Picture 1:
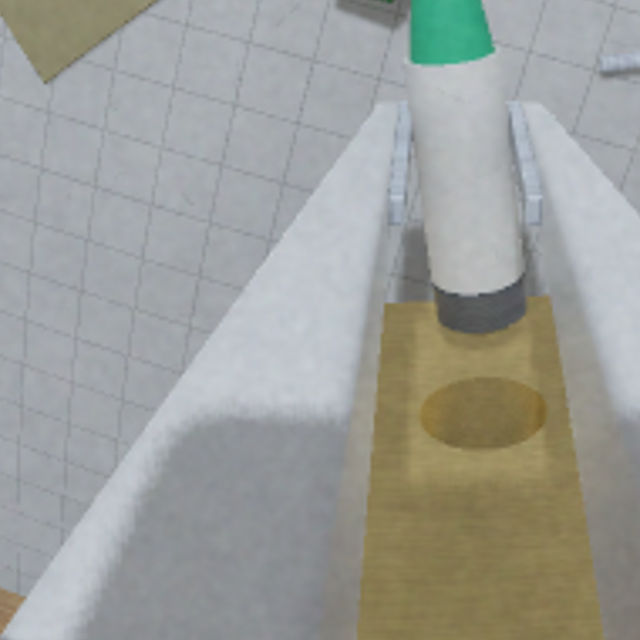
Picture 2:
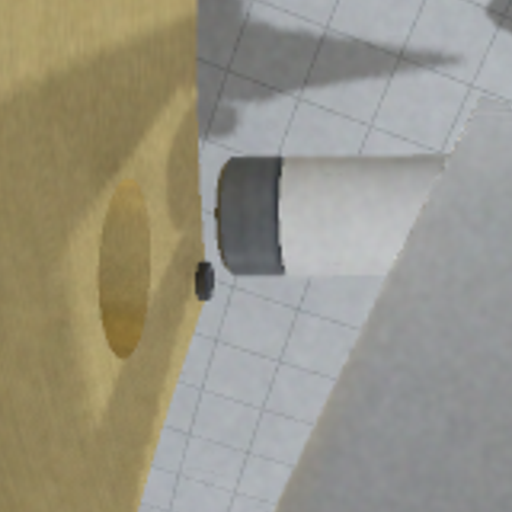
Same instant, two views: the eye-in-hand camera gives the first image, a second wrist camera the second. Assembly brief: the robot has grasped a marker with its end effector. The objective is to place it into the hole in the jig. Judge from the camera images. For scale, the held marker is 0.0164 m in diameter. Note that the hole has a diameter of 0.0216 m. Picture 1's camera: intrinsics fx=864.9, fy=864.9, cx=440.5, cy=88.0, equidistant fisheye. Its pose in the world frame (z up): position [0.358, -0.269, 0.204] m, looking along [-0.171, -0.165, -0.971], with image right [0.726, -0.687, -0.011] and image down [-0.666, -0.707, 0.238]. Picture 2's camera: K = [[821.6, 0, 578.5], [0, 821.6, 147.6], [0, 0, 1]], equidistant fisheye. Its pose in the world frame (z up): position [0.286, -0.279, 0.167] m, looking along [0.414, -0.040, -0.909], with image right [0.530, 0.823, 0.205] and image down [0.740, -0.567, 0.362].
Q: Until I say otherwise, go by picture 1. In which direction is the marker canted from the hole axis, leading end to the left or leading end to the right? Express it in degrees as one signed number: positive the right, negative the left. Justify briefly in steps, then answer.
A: Leading end at [482, 314]
50 mm back along its center line: [450, 42]
If it were straight, that would be at [470, 40]
The difference has a component of 19.7 px to the left
At about 6.17 px/mm, that's 19.7 / 6.17 = 3.2 mm
Its tail end leans asin(3.2 / 50) = 4° that way, so its leading end points to the right
Answer: +4

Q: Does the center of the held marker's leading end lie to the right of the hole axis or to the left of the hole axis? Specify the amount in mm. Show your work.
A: Leading end at [482, 314], hole at [483, 411]
Gap along the axis ≈ 9.6 mm
Pushed straight in, it lands at [484, 359]
Its miss has a component of 3.0 px to the right
Scale that way ≈ 5.68 px/mm
Offset = 3.0 / 5.68 = 0.5 mm
Answer: right, 0.5 mm

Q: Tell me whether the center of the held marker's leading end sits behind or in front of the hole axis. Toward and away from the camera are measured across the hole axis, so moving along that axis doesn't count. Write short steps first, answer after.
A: Picture 1: leading end at [482, 314], hole at [483, 411]
Picture 2: leading end at [227, 216], hole at [127, 269]
Let g be the gap along the axis, d the offset away from picture 1's camera, and s the offset to the right in picture 1
s ≈ 0.5 mm
In picture 1 it looks 17.6 mm out along the axis: 0.82 g + 0.58 d = 17.6
In picture 2 it looks -8.0 mm across the axis (down is positive): -0.5 d + 0.87 s = -8.0
Solving: g = 9.5 mm, d = 16.9 mm
Answer: behind

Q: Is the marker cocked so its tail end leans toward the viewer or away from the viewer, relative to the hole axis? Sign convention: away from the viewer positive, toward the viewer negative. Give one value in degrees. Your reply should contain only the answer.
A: -1
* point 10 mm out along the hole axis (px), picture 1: [481, 362]
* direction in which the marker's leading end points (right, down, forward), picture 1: [0.12, 0.96, 0.25]
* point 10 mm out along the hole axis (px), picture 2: [205, 274]
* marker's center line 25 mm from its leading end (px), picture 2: [406, 214]
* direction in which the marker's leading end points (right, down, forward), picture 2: [-0.98, 0.01, -0.20]
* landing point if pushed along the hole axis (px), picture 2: [161, 212]

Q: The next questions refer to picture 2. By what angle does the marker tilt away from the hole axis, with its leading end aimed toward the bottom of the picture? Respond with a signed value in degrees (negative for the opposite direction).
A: +3

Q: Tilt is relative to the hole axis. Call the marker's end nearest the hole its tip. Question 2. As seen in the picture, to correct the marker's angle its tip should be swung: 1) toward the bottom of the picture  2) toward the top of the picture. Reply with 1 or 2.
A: 2
